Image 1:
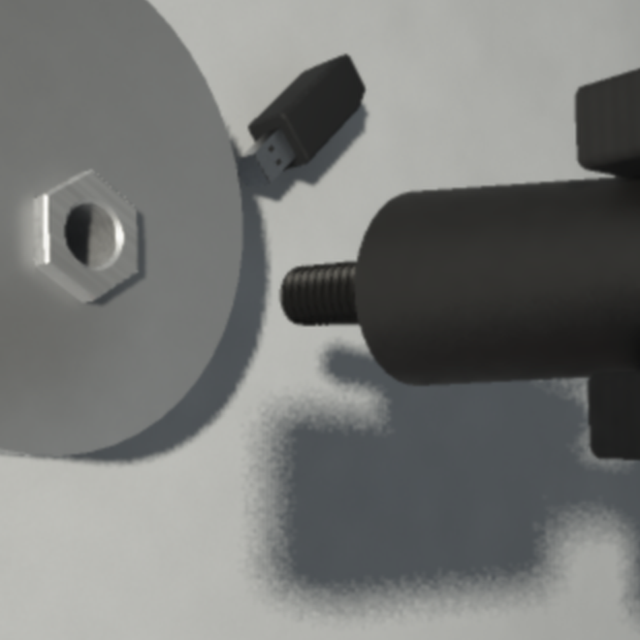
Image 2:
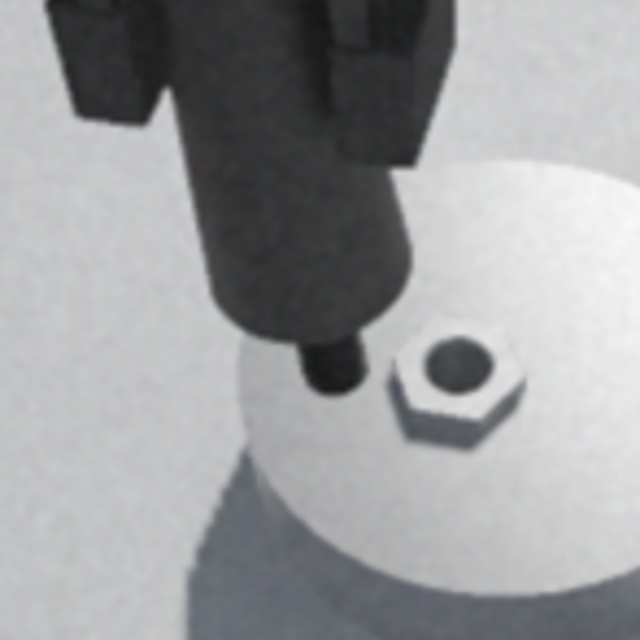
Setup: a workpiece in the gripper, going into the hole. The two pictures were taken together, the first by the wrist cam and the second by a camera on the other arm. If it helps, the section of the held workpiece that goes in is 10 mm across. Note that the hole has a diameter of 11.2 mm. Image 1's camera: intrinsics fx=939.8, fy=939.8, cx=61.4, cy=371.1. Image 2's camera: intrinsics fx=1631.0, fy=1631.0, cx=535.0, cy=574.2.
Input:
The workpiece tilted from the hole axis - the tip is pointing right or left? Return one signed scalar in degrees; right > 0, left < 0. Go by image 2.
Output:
3

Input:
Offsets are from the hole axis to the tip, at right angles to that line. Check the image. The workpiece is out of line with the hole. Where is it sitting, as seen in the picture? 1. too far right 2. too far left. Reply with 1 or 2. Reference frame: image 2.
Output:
2

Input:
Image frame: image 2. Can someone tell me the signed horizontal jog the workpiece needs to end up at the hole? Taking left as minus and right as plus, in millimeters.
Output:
+18.8 mm

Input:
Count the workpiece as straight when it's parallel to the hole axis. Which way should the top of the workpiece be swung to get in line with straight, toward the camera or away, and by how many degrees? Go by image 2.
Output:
Toward the camera, 3°

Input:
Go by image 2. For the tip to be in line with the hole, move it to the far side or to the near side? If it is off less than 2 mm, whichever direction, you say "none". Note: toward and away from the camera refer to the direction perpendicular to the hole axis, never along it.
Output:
far side

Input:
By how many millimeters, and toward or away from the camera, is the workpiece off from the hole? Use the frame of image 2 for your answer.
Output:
18.0 mm toward the camera.
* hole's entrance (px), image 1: (93, 234)
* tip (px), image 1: (299, 296)
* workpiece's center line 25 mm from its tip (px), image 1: (432, 288)
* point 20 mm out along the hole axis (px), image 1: (170, 213)
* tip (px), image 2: (336, 373)
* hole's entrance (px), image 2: (458, 366)
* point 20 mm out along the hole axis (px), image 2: (454, 288)
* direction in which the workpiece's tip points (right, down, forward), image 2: [0.05, 0.53, 0.85]
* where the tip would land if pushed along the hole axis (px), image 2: (351, 467)
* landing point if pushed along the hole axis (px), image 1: (194, 311)

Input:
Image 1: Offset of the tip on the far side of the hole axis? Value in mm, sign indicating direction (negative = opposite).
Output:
19.7

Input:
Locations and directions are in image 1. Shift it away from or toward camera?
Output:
Toward

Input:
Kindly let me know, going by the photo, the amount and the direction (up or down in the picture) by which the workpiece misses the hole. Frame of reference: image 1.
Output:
Down, 17.1 mm
